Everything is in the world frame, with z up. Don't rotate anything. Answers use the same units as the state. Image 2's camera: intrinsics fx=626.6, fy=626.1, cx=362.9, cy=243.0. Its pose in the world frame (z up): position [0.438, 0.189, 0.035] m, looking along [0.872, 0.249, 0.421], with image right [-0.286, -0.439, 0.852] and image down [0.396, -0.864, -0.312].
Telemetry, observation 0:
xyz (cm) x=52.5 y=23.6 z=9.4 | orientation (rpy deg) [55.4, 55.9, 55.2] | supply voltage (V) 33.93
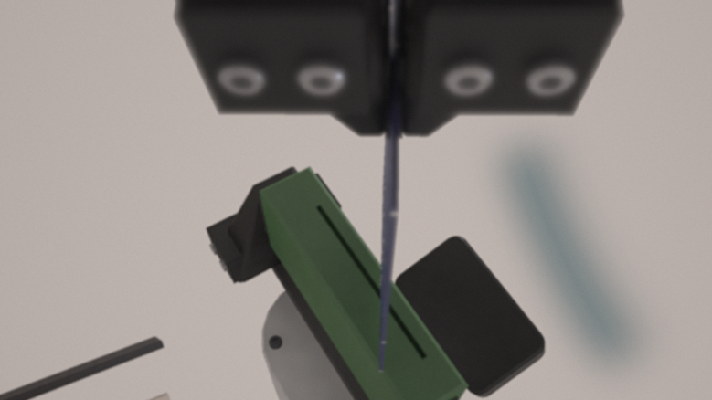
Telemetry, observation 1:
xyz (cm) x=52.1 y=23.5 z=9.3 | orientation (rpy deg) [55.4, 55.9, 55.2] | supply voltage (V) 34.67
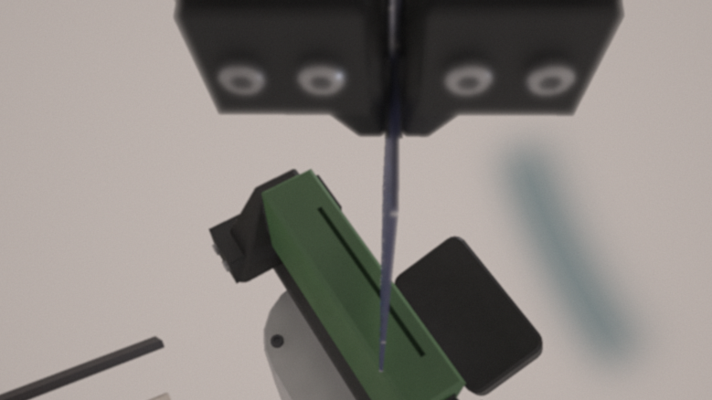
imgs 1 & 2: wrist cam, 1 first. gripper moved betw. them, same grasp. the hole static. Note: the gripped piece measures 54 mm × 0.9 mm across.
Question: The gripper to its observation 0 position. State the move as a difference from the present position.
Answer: x=0.4 y=0.1 z=0.1

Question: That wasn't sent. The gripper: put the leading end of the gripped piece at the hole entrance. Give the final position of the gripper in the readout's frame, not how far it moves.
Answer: x=52.9 y=23.7 z=9.2

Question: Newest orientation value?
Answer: [55.4, 55.9, 55.2]

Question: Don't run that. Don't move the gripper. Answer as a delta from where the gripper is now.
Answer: x=0.0 y=0.0 z=0.0
